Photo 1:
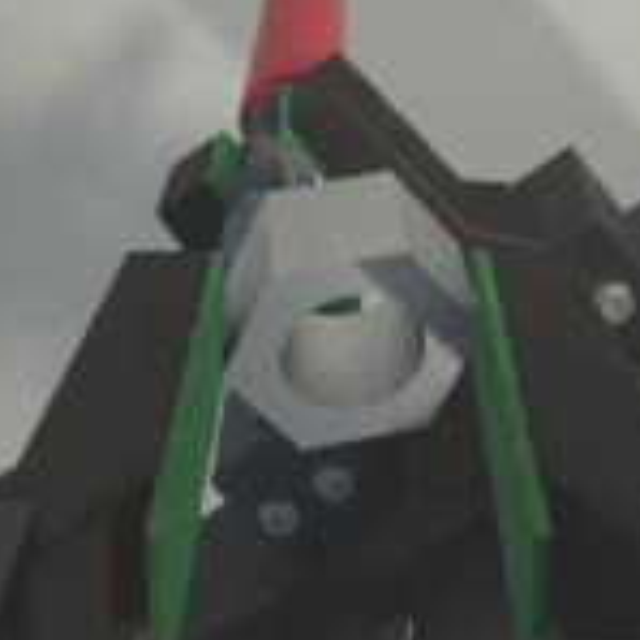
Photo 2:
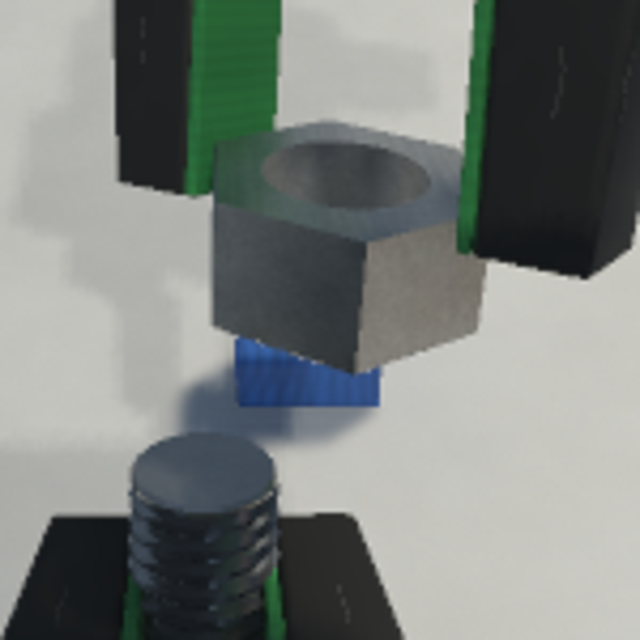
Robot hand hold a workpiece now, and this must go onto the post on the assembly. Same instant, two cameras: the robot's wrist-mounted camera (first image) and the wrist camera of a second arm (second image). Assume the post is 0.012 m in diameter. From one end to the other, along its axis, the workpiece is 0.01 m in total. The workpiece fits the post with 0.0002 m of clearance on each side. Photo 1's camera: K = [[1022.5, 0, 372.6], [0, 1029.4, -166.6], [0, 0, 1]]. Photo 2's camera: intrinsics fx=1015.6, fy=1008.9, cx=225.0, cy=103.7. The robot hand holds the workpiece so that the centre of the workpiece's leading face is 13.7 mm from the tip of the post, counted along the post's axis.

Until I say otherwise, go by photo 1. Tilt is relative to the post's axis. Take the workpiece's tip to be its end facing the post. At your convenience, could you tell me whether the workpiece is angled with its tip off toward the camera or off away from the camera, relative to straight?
Toward

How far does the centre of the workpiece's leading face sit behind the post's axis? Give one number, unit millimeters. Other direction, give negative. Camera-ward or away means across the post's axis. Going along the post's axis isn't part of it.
-7.8

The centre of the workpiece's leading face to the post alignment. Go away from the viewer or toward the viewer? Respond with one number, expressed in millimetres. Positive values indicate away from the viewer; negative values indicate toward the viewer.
7.8

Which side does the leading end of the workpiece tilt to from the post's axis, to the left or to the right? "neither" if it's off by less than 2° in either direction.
left

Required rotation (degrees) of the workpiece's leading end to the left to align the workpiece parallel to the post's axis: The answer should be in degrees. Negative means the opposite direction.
-7.2
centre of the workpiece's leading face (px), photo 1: [340, 264]
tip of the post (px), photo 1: [276, 242]
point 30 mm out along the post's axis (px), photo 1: [248, 479]
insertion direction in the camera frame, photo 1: [-0.02, -0.23, 0.97]
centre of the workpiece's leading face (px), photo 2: [335, 293]
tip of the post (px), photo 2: [204, 466]
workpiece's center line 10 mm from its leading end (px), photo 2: [345, 175]
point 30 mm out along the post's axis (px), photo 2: [205, 89]
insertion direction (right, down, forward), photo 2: [-0.01, 0.98, 0.18]
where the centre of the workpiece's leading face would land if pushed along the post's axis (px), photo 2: [330, 455]
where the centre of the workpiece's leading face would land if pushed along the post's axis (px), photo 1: [342, 181]
